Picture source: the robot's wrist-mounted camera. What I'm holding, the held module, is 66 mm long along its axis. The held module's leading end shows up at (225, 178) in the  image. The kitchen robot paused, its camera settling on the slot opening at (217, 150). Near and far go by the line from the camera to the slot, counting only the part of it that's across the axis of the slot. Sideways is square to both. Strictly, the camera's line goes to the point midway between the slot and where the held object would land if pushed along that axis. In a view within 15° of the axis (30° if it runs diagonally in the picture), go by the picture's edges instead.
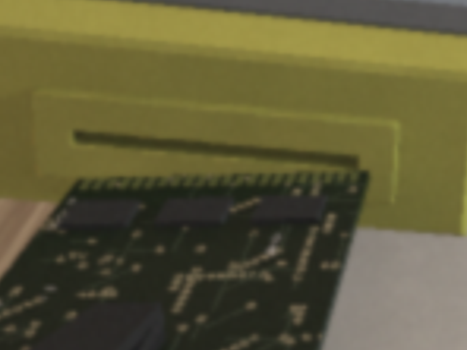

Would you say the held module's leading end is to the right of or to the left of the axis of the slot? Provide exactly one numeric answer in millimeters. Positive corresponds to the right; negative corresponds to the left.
3.2

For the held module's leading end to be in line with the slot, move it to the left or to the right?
left

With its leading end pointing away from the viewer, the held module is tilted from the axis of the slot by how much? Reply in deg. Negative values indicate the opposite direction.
-3

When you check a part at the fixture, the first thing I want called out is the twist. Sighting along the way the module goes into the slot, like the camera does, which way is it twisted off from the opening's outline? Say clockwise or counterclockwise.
counterclockwise
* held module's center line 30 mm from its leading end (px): (172, 277)
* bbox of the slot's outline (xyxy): [71, 131, 358, 169]
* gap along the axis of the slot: 11.0 mm
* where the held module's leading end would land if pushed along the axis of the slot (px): (240, 151)
